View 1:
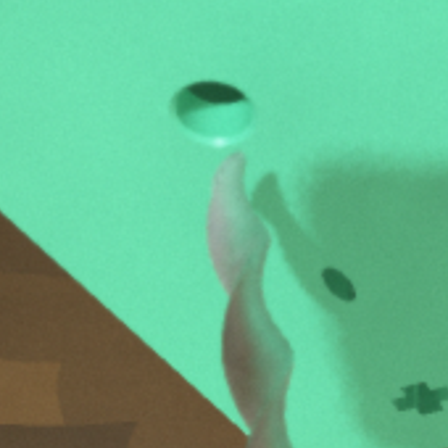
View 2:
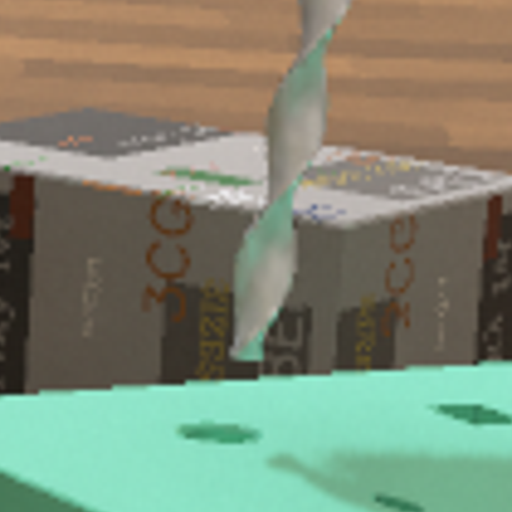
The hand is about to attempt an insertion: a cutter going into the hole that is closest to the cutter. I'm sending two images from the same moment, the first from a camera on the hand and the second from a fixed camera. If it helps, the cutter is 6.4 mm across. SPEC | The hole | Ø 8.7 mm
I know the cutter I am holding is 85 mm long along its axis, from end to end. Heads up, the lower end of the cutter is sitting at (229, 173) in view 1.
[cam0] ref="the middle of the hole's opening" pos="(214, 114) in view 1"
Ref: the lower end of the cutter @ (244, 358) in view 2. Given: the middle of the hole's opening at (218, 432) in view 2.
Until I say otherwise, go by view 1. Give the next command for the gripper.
Tilt the cutter's back end 8.6° left and 8.4° farther from the camera, pivoting on its leading end. Shift the cutter 2.2 mm left. Then slide it straight in.
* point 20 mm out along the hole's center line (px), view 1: (199, 248)
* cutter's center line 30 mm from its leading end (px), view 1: (262, 384)
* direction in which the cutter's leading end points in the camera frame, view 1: [-0.27, -0.69, 0.67]
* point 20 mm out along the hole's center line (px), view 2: (230, 250)
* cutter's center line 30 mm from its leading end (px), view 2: (305, 84)
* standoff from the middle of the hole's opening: 8.4 mm
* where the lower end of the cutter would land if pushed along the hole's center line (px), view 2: (239, 435)
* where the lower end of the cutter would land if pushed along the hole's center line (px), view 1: (233, 121)
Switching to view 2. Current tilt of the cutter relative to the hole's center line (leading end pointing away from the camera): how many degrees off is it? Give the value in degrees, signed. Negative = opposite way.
-8.3
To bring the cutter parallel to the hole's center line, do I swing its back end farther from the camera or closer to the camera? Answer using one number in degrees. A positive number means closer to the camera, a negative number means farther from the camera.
8.3
